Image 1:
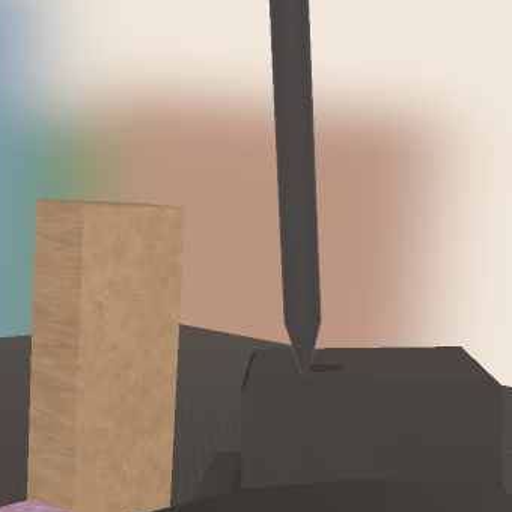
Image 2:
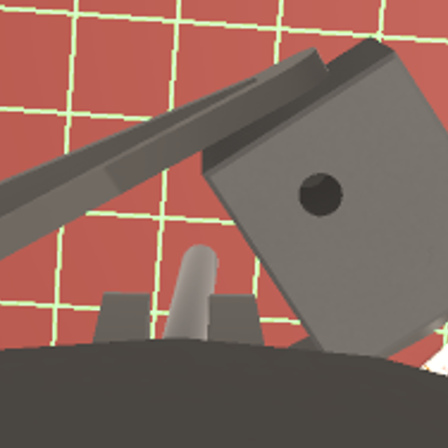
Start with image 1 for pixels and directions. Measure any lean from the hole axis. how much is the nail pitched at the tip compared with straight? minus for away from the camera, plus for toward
-2°
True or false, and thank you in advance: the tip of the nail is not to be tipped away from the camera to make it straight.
True
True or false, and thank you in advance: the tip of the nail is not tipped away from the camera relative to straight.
False
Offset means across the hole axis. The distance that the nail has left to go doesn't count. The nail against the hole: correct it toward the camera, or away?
away
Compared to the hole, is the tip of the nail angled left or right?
Right.
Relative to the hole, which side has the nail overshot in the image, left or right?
Left
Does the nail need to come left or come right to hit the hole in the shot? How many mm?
Right, 2.0 mm
